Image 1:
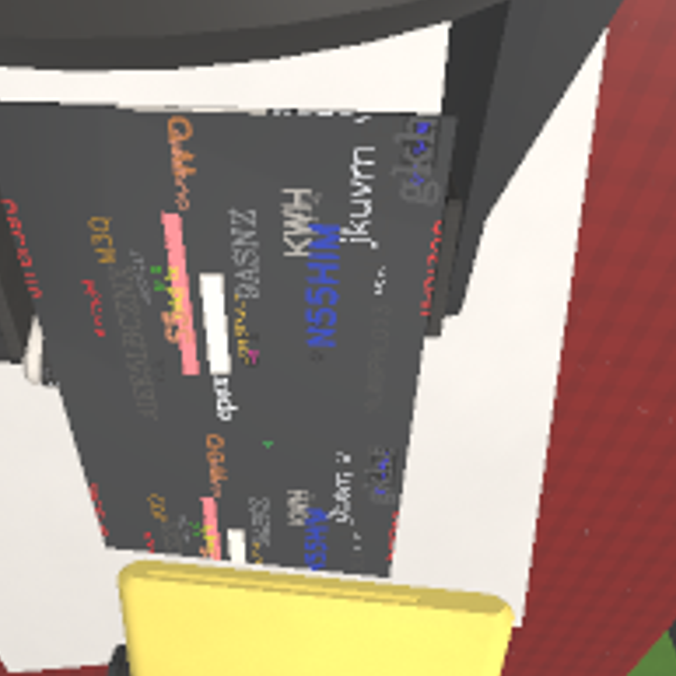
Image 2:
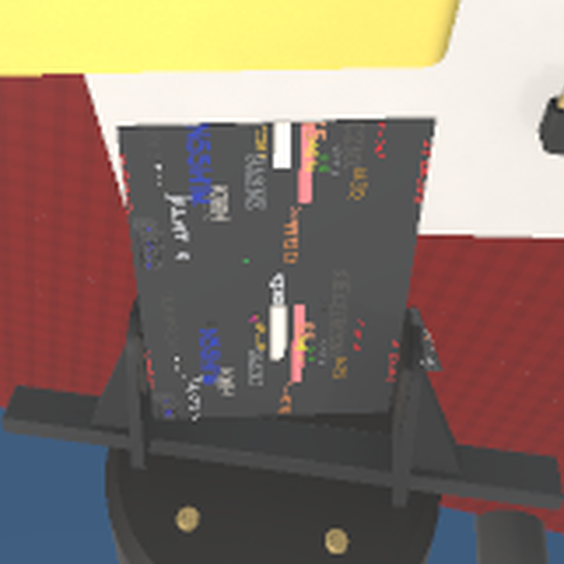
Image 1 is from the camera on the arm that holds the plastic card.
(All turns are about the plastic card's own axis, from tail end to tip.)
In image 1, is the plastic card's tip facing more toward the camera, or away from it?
away
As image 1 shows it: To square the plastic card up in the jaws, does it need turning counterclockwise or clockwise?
counterclockwise
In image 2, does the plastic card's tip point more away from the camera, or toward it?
toward
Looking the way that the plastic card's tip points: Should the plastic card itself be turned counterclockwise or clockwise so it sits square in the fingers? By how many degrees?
counterclockwise, 10°
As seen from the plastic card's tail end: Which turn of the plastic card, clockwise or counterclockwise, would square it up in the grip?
counterclockwise
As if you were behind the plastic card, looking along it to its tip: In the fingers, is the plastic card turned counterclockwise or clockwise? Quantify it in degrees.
clockwise, 10°
